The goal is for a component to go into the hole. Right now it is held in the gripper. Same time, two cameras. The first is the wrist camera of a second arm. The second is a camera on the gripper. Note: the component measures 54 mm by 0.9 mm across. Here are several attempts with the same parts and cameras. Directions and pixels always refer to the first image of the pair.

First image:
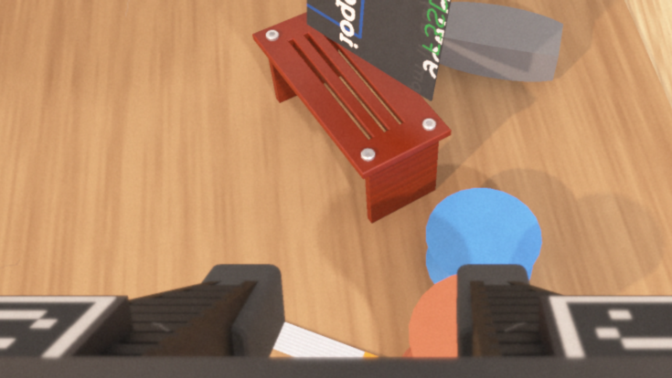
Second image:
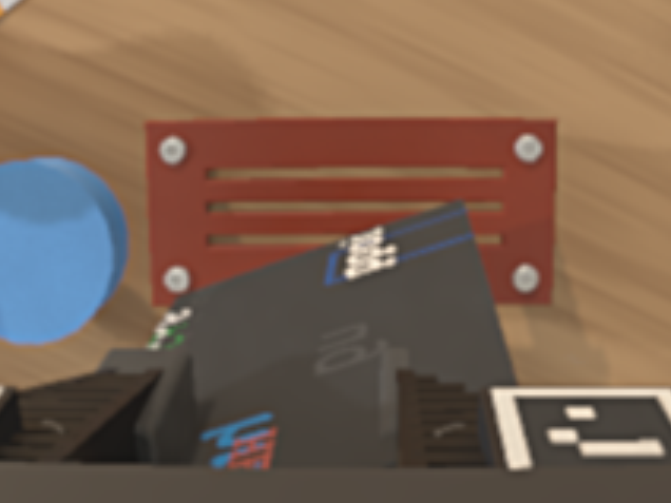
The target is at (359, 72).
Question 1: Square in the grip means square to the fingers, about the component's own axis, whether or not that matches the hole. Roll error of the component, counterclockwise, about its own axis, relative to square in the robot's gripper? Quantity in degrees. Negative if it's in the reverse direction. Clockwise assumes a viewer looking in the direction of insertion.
19

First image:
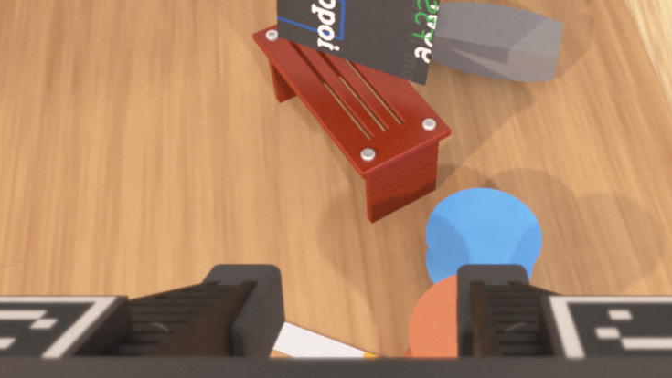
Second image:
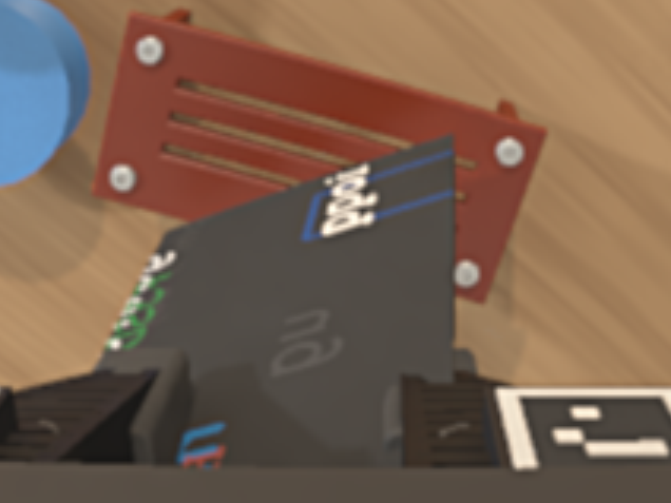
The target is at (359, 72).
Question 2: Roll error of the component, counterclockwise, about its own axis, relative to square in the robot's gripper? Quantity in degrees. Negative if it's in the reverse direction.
21

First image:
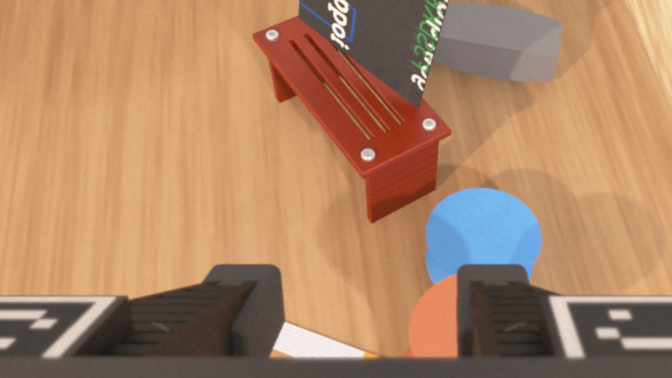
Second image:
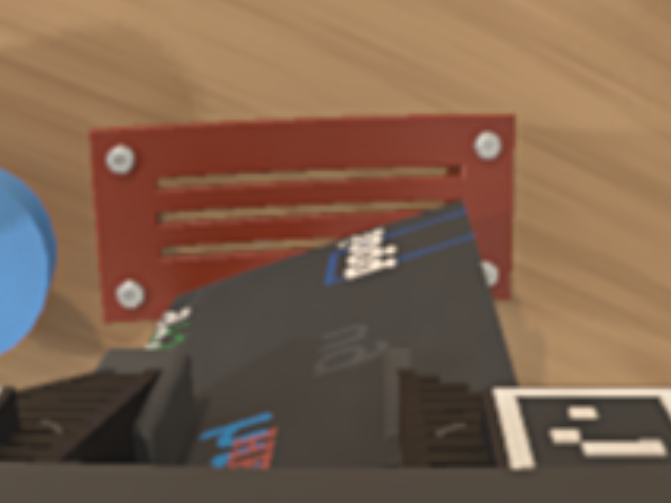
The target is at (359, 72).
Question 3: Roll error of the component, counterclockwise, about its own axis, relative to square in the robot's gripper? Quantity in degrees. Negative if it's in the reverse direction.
19

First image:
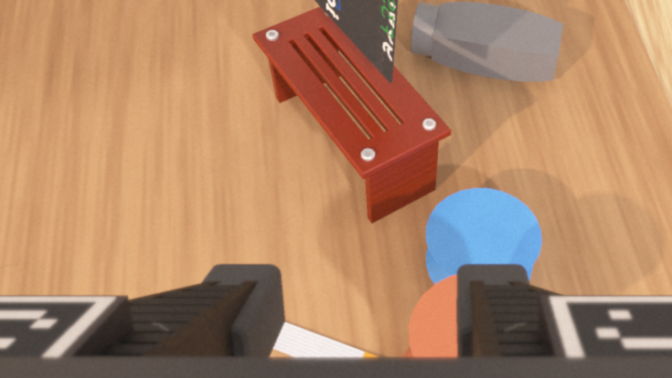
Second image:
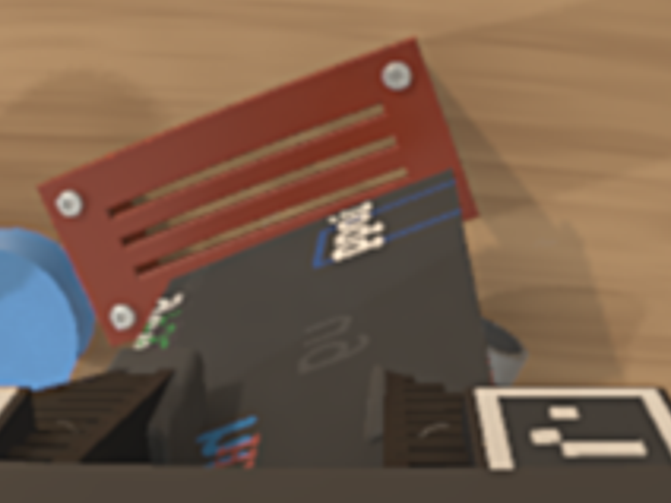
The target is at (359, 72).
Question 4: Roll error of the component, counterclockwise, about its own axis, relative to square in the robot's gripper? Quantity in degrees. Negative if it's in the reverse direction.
22
